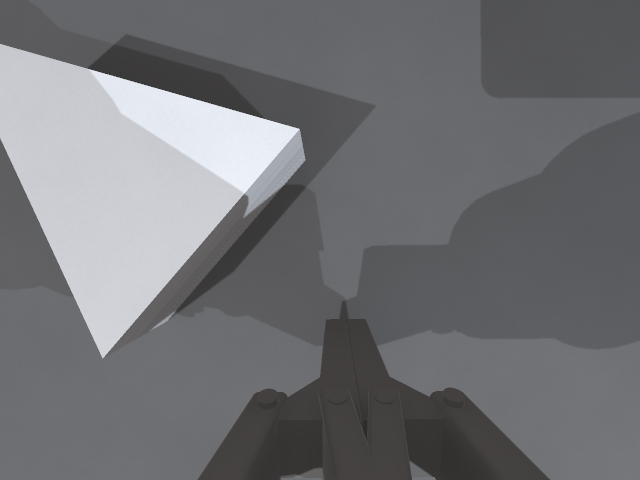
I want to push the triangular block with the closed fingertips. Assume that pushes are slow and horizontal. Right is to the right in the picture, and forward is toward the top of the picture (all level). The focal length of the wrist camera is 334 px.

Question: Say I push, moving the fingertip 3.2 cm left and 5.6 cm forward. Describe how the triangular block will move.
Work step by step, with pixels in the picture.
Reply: The push goes from (345, 339) to (249, 173).
In the picture, it goes mostly up.
The center of mass is at (153, 184). Projected to the push's height, it's at (169, 188).
The push's line passes right of the center of mass.
Pushing up, right of the center of mass, turns it counterclockwise.
Answer: It slides, and turns counterclockwise by about 20° (seen from above).

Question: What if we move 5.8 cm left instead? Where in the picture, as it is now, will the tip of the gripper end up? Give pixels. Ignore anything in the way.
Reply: (175, 340)

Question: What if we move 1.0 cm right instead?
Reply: (374, 339)

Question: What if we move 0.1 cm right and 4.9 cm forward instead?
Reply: (347, 196)

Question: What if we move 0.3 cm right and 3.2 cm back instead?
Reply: (353, 433)
